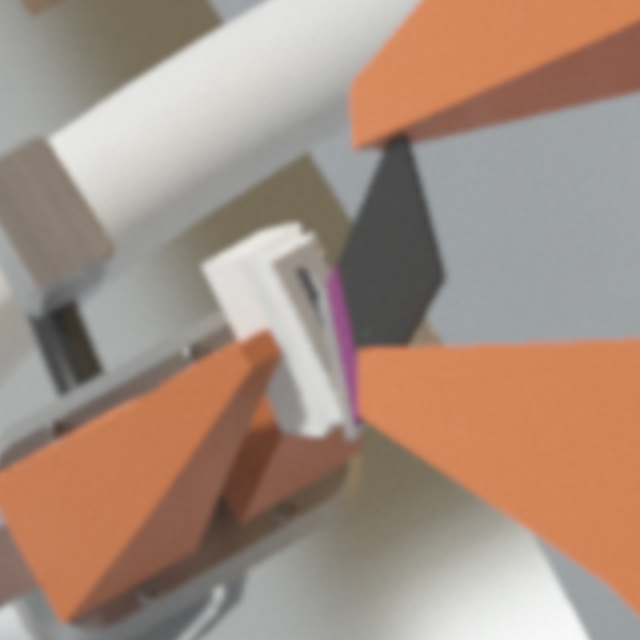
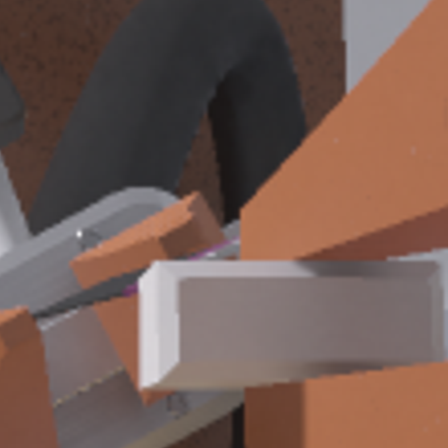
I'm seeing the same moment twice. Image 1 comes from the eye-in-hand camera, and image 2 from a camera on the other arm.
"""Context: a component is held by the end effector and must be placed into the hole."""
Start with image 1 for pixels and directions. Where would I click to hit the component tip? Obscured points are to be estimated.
(336, 369)

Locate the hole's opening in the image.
(331, 328)

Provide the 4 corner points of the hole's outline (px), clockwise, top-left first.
(296, 270), (306, 265), (364, 386), (354, 391)

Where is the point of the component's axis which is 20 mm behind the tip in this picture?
(374, 292)

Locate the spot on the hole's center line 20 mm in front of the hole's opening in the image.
(393, 325)

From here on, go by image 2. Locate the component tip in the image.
(219, 256)

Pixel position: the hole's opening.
(261, 338)

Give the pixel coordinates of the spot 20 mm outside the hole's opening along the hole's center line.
(232, 350)

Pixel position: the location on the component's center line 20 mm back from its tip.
(136, 280)

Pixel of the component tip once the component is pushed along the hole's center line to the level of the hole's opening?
(255, 225)

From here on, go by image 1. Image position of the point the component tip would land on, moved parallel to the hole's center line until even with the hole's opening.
(259, 368)

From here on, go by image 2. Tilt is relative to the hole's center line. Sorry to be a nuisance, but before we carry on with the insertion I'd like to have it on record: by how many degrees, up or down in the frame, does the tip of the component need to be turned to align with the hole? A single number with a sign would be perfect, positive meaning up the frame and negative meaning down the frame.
-2.8°

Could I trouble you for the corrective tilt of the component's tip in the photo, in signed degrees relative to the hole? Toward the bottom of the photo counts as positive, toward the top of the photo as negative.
+2.8°

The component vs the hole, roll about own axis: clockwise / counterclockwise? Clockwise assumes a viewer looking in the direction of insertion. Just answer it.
clockwise

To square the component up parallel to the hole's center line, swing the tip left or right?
left

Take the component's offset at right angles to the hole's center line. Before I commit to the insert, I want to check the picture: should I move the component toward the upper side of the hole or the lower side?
Move it toward the lower side in the picture.

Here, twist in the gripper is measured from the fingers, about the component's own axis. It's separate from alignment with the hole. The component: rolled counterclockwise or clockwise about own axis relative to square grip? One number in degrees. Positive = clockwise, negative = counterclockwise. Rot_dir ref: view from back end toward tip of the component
-5.7
